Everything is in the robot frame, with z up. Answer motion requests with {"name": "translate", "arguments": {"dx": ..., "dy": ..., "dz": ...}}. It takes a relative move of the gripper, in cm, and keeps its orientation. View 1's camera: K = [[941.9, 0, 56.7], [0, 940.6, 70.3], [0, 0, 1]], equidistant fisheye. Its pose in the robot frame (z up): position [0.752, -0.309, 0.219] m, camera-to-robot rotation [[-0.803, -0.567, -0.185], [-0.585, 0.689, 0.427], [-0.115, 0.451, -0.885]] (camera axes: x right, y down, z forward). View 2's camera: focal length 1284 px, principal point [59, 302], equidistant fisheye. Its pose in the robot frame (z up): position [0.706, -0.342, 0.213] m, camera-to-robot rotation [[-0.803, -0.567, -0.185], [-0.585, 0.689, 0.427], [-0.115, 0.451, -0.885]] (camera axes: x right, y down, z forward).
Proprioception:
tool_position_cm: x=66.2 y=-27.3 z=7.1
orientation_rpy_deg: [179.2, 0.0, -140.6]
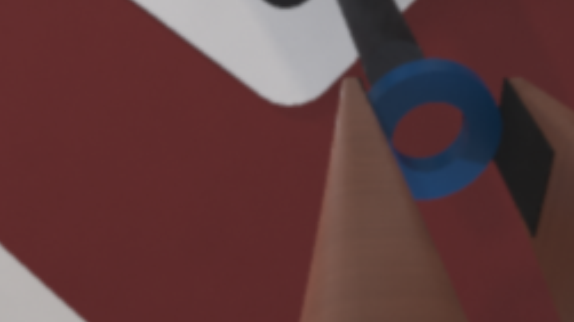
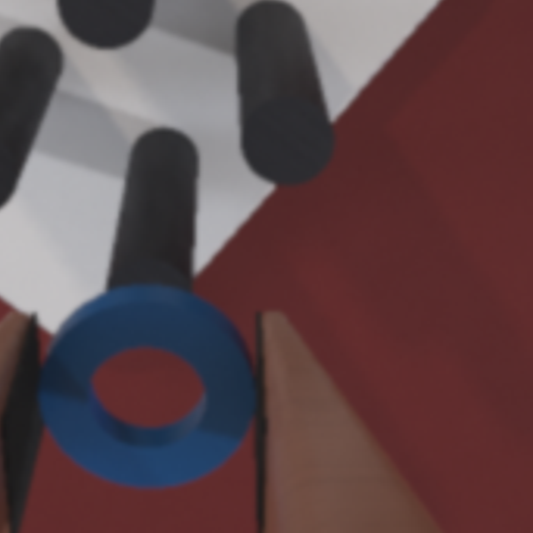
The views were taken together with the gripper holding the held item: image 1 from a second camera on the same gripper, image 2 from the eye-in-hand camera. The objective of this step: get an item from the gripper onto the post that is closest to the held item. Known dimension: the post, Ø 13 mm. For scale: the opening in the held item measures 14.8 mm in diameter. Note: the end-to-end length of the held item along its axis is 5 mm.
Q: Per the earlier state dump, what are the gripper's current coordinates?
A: x=66.2 y=-27.3 z=7.1

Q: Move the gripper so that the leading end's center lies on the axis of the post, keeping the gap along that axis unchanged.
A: {"name": "translate", "arguments": {"dx": 0.1, "dy": 0.0, "dz": 0.0}}
